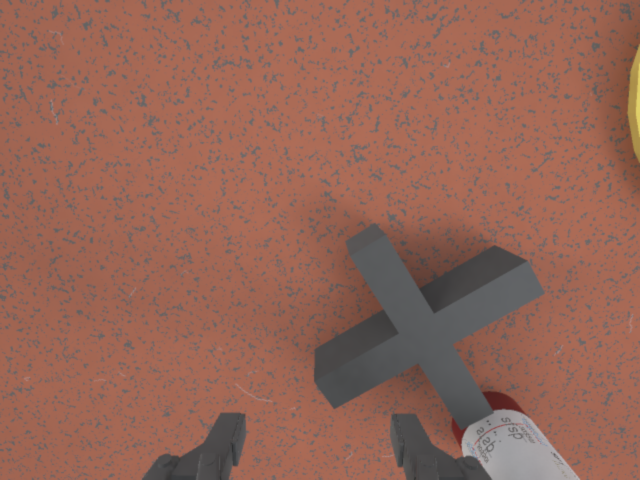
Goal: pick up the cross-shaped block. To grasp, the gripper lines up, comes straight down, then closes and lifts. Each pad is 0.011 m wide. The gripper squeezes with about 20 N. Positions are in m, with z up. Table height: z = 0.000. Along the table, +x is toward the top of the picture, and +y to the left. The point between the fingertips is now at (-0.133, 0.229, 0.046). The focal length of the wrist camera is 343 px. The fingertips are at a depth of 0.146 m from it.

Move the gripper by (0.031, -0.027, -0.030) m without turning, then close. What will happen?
A finger hits the cross-shaped block on the way in.

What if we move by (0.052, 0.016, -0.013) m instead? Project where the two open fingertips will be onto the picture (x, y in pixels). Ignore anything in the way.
(209, 297) and (352, 298)

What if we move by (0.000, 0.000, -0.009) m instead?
(250, 408) and (386, 409)
